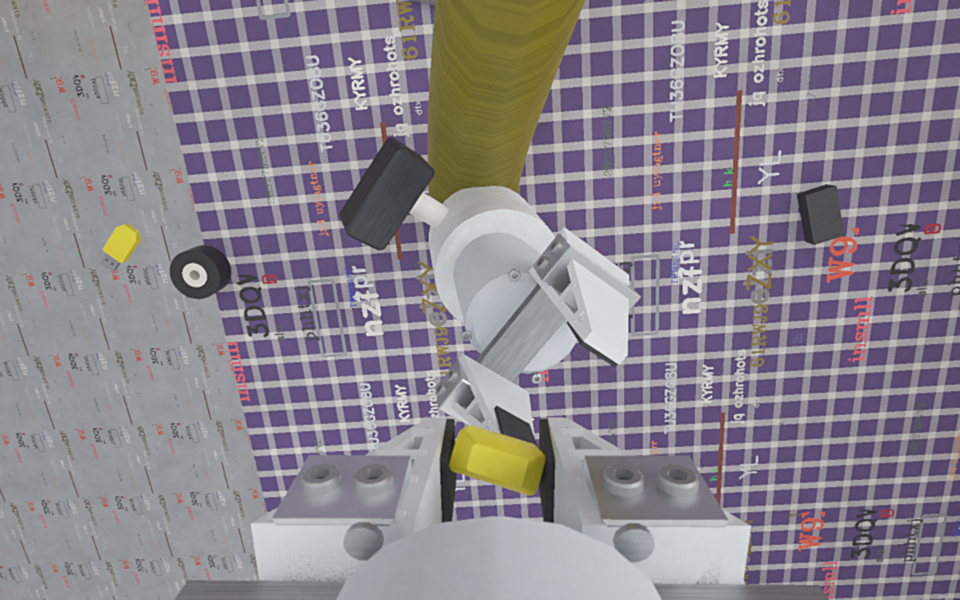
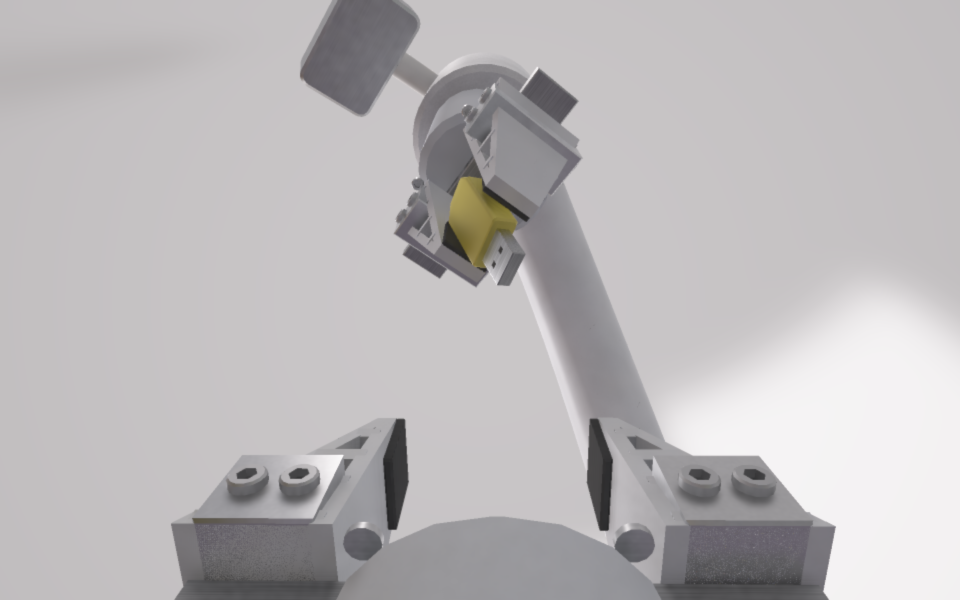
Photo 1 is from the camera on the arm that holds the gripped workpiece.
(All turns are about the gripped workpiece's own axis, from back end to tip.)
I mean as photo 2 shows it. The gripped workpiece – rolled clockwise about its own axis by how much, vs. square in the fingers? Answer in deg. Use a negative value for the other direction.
-17
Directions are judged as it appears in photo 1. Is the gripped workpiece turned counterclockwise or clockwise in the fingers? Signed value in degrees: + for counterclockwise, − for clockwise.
-17
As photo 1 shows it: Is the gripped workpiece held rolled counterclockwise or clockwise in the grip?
clockwise
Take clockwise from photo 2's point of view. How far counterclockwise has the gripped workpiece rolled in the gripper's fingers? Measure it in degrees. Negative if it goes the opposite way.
17
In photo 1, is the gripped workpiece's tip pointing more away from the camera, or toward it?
away
